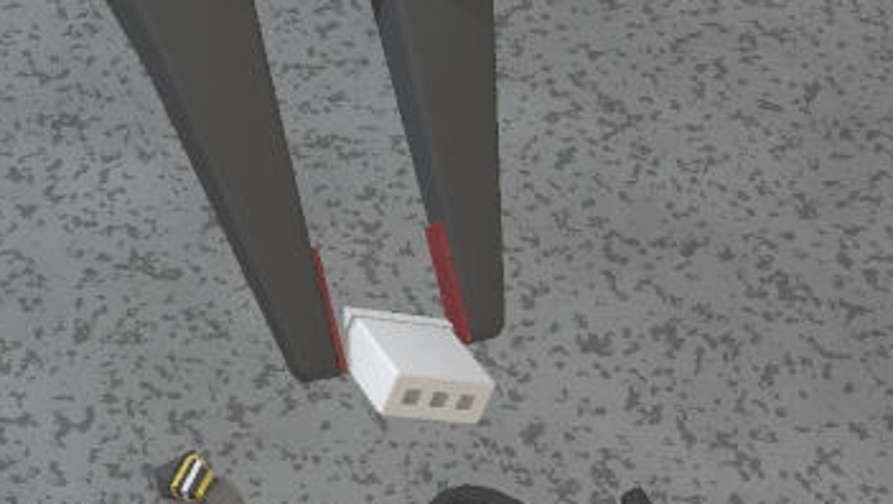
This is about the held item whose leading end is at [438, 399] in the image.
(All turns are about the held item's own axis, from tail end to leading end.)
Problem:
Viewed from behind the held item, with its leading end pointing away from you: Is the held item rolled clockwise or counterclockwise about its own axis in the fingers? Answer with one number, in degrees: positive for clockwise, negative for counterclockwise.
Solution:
-21
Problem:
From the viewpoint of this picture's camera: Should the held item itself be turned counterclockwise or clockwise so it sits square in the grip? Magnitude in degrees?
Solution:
21° counterclockwise
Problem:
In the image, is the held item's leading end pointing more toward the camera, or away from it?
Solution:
Toward
